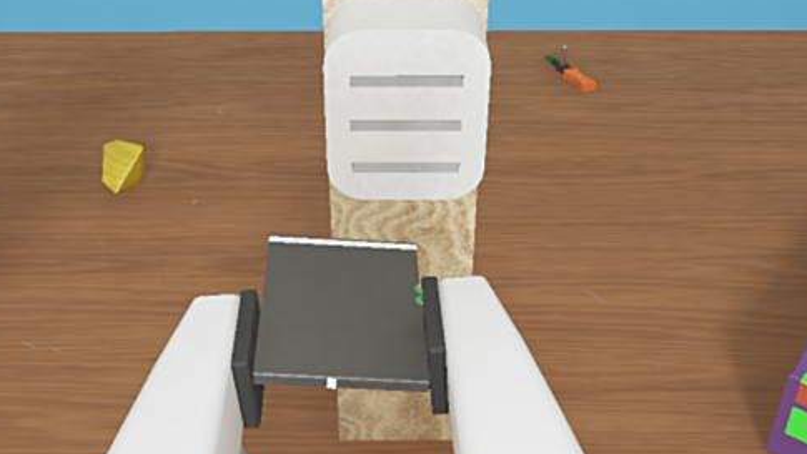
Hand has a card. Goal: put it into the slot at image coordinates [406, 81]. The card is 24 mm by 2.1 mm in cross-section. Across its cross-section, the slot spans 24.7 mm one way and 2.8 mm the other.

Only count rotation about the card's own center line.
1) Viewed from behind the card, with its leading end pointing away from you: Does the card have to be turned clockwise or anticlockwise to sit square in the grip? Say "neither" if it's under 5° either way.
anticlockwise

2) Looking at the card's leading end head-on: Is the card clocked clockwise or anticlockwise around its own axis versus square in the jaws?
anticlockwise

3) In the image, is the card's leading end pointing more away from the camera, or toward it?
away
